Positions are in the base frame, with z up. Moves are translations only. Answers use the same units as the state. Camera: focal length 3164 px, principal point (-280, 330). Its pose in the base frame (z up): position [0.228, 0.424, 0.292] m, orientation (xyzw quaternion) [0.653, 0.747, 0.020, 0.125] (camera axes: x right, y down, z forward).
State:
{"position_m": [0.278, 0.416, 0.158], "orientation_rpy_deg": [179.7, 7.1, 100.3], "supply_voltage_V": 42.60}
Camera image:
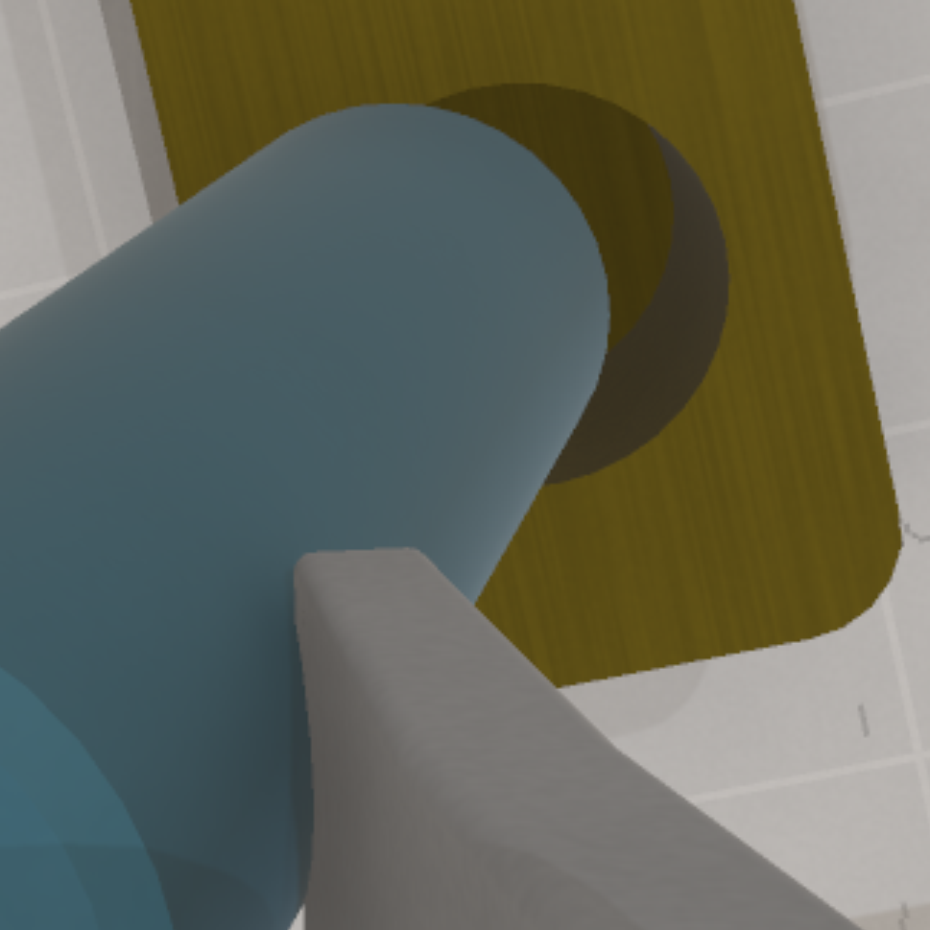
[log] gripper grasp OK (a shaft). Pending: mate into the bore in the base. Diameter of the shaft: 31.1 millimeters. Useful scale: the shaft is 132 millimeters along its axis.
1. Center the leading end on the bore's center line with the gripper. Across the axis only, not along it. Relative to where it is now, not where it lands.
[-0.002, 0.009, 0.000]
